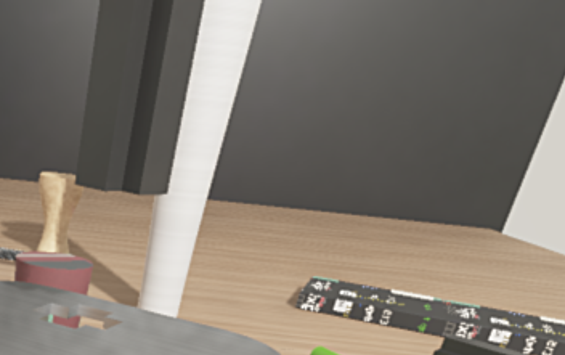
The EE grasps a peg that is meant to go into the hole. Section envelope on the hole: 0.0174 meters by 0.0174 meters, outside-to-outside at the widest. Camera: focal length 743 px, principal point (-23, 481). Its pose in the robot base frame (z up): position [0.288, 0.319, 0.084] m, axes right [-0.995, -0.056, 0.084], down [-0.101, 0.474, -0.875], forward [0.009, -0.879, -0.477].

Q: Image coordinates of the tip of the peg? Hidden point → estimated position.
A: (120, 187)
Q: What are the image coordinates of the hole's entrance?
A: (77, 315)
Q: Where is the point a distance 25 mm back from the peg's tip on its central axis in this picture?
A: (145, 37)
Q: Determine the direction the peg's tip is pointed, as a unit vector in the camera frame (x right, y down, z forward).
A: [-0.08, 0.87, 0.48]
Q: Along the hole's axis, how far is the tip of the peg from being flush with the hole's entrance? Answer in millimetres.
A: 25.5 mm
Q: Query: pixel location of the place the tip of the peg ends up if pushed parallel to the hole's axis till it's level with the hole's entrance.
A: (98, 317)
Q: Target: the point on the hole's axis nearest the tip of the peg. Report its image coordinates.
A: (96, 185)
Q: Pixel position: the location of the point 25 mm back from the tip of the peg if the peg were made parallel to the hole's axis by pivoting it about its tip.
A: (145, 37)
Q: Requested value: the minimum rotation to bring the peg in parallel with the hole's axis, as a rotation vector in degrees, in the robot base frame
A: [0, 0, 0]
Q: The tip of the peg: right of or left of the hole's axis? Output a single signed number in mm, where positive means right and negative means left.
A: 4.5
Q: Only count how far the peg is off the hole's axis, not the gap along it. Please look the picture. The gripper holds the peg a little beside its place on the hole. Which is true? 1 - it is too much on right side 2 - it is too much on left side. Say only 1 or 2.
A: 1
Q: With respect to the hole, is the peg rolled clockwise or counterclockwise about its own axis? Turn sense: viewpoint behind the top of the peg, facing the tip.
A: clockwise
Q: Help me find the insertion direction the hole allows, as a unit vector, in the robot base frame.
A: [0.00, 0.00, -1.00]
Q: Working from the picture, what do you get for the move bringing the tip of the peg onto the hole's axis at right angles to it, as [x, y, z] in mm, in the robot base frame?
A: [4.6, 0.5, 0.0]
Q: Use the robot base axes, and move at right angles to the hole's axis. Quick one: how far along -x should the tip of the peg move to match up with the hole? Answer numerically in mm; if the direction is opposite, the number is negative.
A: -4.6
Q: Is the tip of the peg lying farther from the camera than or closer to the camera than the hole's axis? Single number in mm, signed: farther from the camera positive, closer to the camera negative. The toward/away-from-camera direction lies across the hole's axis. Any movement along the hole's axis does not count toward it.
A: 1.0
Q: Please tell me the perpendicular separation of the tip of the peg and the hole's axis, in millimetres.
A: 4.6 mm
